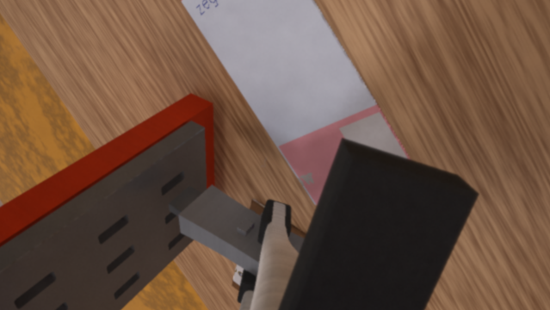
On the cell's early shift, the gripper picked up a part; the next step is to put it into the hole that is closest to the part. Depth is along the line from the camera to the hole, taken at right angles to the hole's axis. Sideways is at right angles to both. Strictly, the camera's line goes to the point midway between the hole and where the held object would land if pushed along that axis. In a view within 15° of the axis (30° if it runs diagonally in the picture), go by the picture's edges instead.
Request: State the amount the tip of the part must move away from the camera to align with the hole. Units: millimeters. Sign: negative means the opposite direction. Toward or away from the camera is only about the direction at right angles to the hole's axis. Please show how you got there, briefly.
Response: Tip at (179, 198), hole at (173, 183)
Gap along the axis ≈ 7.3 mm
Pushed straight in, it lands at (165, 189)
Its miss has a component of 3.0 px towards the camera
Scale that way ≈ 1.41 px/mm
Offset = 3.0 / 1.41 = 2.1 mm
=> 2.1

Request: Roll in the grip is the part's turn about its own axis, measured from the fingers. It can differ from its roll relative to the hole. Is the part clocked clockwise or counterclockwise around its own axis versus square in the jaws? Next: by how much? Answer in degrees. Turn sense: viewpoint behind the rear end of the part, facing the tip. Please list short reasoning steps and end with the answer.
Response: Across its tip, its midline runs from (168, 207) to (189, 189)
Square in the fingers, that would run from (169, 201) to (189, 194)
So it's rolled about 27° counterclockwise
=> counterclockwise, 27 degrees

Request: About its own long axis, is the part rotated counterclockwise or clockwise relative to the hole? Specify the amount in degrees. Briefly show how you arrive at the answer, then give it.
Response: Across its tip, its midline runs from (168, 207) to (189, 189)
Matched to the hole, that would run from (168, 206) to (189, 189)
So it's rolled about 1° counterclockwise
=> counterclockwise, 1 degree

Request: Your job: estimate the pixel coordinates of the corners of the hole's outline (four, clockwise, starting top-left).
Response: (161, 187), (183, 170), (184, 178), (162, 196)

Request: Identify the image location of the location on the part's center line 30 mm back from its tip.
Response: (243, 236)

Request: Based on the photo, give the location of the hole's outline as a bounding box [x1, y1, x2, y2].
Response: [161, 170, 184, 196]

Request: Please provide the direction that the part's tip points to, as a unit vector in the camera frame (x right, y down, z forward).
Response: [-0.84, -0.38, 0.40]

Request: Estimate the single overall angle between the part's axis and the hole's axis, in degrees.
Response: 0 degrees
